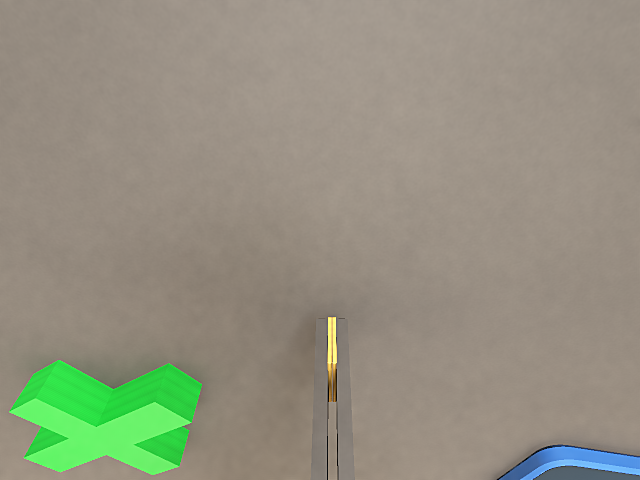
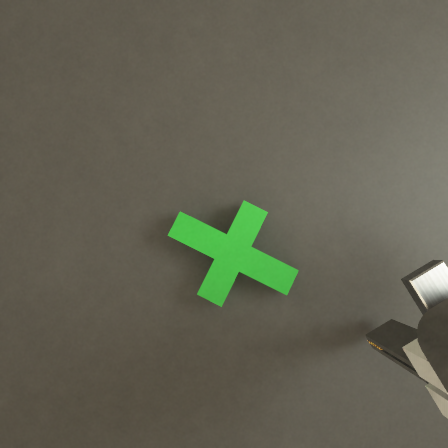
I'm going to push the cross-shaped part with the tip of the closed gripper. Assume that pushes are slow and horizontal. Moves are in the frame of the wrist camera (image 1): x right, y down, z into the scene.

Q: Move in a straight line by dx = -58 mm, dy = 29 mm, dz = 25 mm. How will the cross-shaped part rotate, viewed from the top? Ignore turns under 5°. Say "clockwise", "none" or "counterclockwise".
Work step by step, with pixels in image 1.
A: The push goes from [331, 337] to [162, 404].
In image 1, it goes mostly left.
The center of mass is at [109, 422].
The push's line passes through the center of mass.
Pushing left, through the center of mass, slides it with almost no turn.
Answer: none

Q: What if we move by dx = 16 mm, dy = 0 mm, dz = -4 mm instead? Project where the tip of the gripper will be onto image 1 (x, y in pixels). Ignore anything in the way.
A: [391, 341]

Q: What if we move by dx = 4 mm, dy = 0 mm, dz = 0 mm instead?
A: [346, 337]

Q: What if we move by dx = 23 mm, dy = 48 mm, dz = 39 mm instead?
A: [389, 439]
